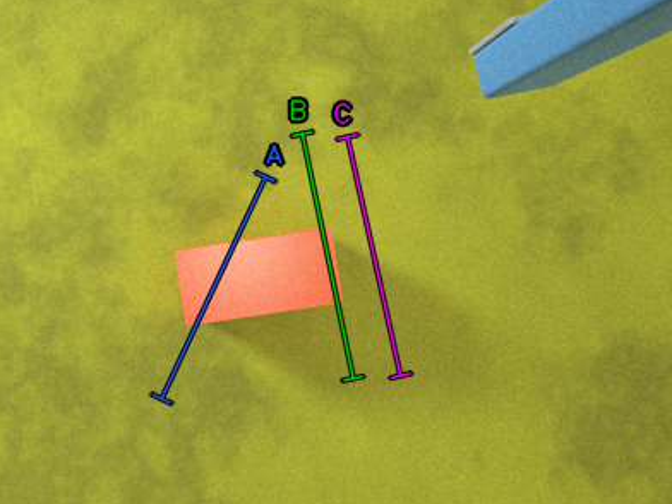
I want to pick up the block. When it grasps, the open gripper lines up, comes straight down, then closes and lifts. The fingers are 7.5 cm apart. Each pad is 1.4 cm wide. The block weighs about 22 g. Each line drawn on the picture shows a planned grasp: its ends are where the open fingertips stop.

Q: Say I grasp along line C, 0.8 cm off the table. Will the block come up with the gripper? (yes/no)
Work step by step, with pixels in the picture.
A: Open fingertips: (347, 137) and (400, 375)
Way in: clear.
Between the pads: nothing. They close 0.7 cm to the side of it.
Answer: no
